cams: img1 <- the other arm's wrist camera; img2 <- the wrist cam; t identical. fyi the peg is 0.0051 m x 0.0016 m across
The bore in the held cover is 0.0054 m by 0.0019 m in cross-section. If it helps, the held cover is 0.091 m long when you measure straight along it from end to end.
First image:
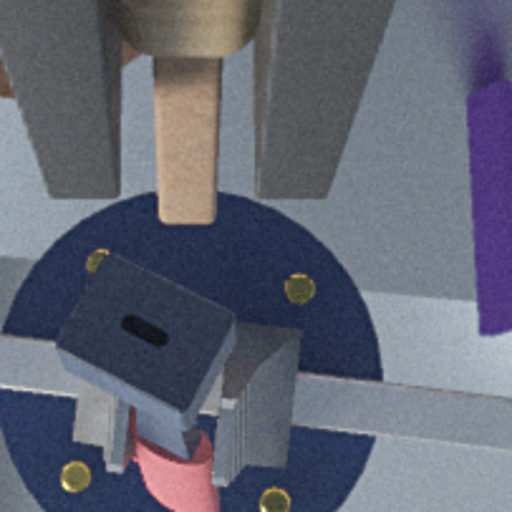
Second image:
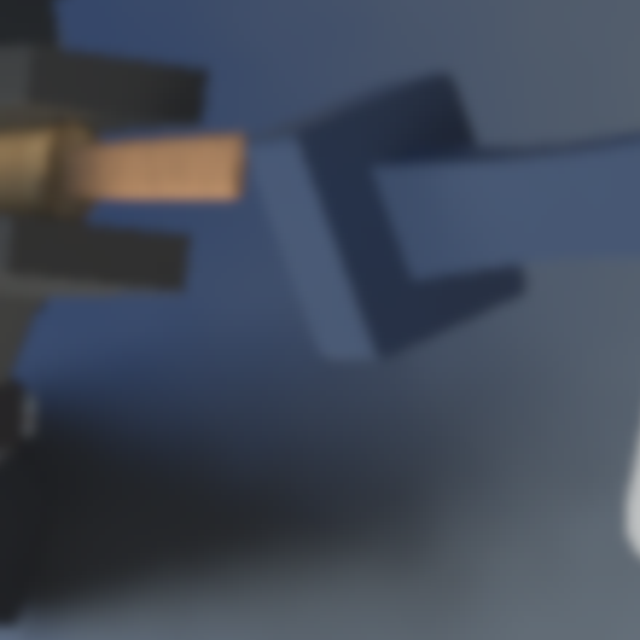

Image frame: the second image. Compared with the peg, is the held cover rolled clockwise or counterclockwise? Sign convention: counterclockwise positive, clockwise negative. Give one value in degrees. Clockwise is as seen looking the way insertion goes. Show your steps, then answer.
Across its leading end, its midline runs from (316, 109) to (395, 325)
Matched to the peg, that would run from (365, 103) to (346, 334)
So it's rolled about 28° counterclockwise
So: 28
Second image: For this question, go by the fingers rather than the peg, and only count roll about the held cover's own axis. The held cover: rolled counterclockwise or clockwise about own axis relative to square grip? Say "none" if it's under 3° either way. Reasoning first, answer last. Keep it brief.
Across its leading end, its midline runs from (316, 109) to (395, 325)
Square in the fingers, that would run from (353, 102) to (358, 334)
So it's rolled about 21° counterclockwise
So: Counterclockwise
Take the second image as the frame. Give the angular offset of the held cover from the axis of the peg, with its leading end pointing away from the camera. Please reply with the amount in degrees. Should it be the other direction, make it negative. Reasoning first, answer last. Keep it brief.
Leading end at (355, 218)
30 mm back along its center line: (587, 198)
If it were straight, that would be at (583, 220)
The difference has a component of 4.8 px away from the camera
At about 15.56 px/mm, that's 4.8 / 15.56 = 0.3 mm
Its tail end leans asin(0.3 / 30) = 1° that way, so its leading end points toward the camera
So: -1
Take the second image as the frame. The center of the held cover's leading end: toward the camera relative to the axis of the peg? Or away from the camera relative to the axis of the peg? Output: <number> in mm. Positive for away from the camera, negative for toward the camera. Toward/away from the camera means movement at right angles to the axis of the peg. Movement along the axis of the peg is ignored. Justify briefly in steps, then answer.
The second image: leading end at (355, 218), peg at (238, 164)
The first image: leading end at (144, 330), peg at (187, 216)
Let g be the gap along the axis, d the offset away from the second image's camera, and s the offset downward in the second image
s ≈ 4.0 mm
In the second image it looks 7.7 mm out along the axis: 0.38 g + 0.93 d - 0.03 s = 7.7
In the first image it looks 11.9 mm out along the axis: 0.33 g - 0.94 d - 0.12 s = 11.9
Solving: g = 28.4 mm, d = -3.2 mm
So: -3.2
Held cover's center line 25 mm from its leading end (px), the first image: (158, 387)
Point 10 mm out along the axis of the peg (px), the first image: (187, 250)
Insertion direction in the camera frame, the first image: [-0.04, -0.38, -0.92]
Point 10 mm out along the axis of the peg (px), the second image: (289, 162)
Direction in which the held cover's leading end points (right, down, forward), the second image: [-0.41, 0.09, 0.91]
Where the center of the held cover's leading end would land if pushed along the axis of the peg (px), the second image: (201, 216)
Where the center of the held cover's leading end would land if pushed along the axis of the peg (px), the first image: (138, 244)
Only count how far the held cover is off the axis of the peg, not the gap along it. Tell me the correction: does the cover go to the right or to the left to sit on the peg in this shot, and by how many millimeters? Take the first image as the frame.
To the right, 4.5 millimeters
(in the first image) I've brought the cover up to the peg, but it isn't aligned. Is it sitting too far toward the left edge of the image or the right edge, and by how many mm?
The left edge, 4.5 mm
